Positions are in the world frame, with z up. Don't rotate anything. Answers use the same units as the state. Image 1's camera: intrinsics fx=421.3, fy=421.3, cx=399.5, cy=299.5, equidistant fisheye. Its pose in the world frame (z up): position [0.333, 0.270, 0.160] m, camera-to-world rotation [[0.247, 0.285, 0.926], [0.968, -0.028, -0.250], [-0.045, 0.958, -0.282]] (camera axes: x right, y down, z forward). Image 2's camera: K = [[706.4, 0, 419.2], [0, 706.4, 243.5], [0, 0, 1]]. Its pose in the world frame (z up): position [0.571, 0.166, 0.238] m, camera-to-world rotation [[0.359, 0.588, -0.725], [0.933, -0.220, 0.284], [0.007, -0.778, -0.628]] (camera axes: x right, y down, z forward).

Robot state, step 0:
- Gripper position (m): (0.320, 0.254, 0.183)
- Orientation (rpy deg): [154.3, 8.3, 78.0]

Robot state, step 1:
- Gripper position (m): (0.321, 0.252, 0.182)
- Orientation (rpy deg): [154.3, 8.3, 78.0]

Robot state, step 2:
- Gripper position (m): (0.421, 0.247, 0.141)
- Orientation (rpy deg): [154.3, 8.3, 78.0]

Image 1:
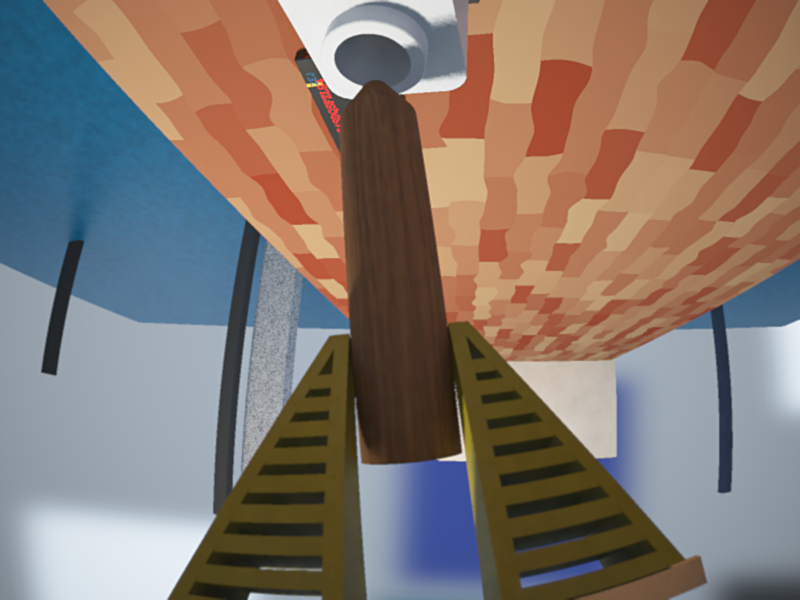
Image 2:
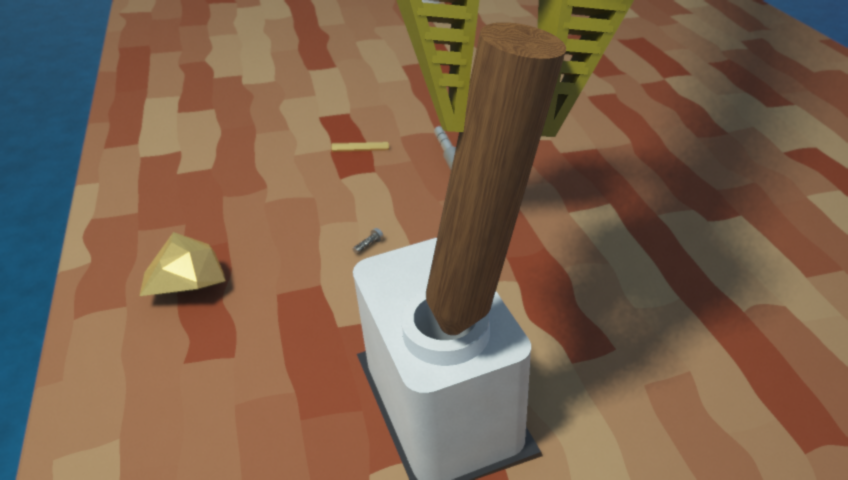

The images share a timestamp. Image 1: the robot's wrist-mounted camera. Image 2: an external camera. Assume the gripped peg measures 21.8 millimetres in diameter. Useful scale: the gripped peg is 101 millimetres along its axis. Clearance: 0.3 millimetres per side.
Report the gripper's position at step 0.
(0.320, 0.254, 0.183)
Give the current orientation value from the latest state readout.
[154.3, 8.3, 78.0]
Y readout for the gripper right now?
0.247
